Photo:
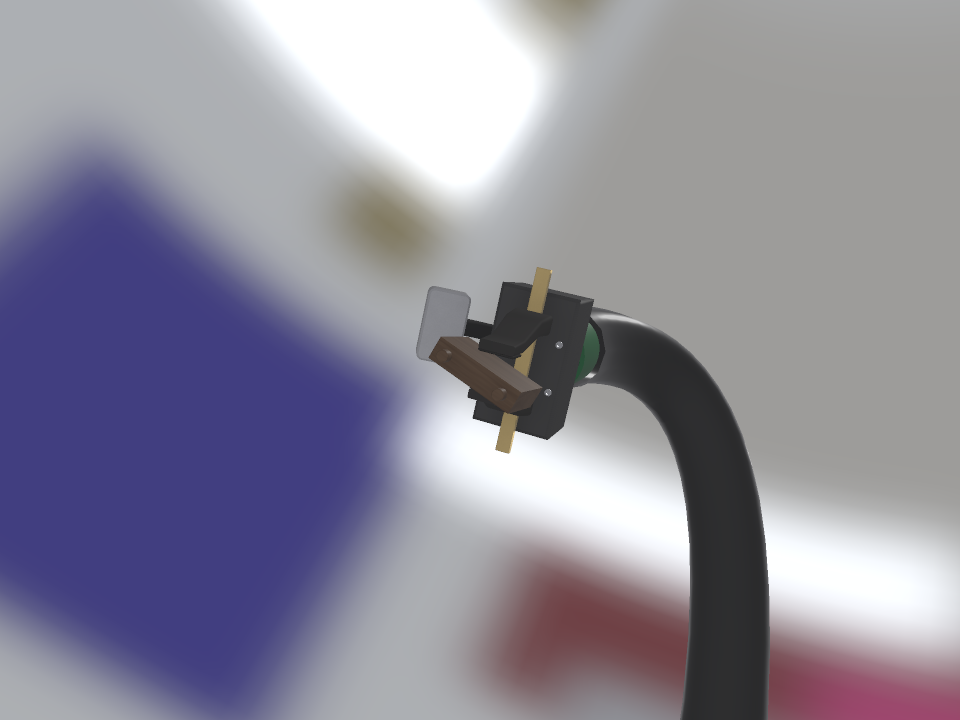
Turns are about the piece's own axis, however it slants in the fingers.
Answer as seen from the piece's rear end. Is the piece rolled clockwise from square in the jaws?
No
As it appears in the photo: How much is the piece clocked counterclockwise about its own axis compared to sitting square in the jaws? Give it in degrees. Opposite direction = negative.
-19
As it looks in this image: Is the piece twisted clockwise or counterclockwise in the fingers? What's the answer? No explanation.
Clockwise
